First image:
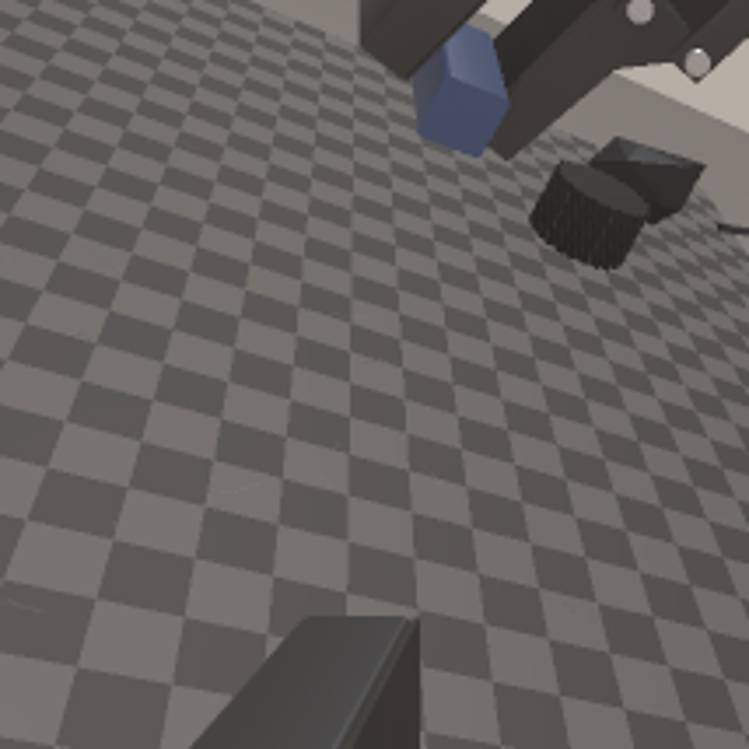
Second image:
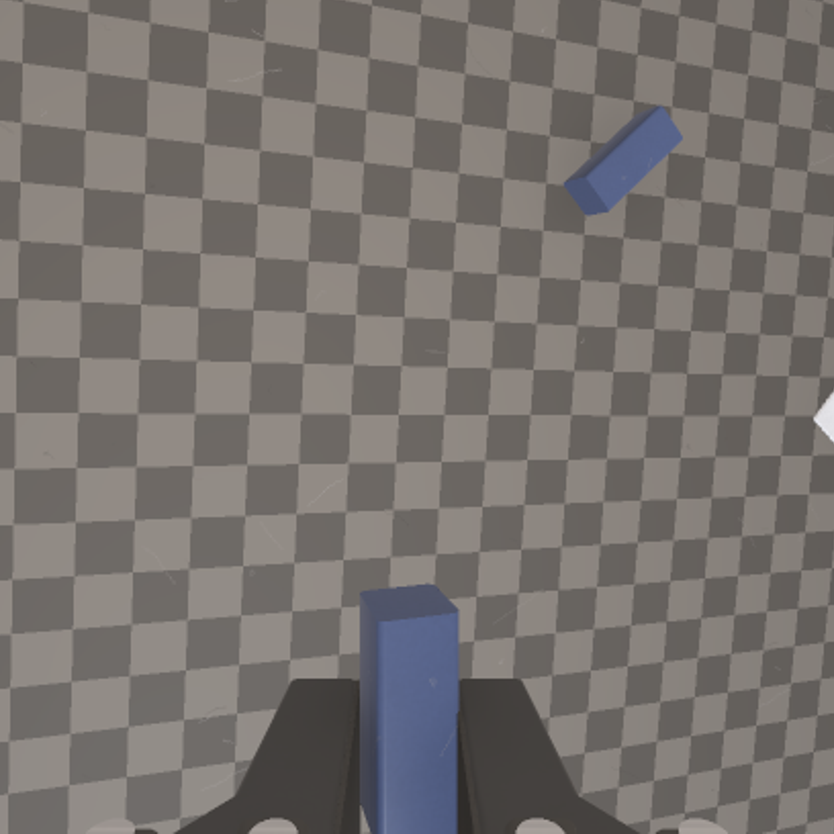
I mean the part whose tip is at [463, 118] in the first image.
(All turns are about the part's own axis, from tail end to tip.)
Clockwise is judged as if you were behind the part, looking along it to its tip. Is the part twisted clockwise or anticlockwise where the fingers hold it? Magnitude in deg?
clockwise, 17°
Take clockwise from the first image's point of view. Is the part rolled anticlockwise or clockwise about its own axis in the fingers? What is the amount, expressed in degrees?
anticlockwise, 17°
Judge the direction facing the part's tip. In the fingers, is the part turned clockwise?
no
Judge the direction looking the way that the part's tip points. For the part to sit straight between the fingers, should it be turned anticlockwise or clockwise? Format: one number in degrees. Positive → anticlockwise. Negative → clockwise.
17
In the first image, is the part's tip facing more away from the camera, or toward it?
toward
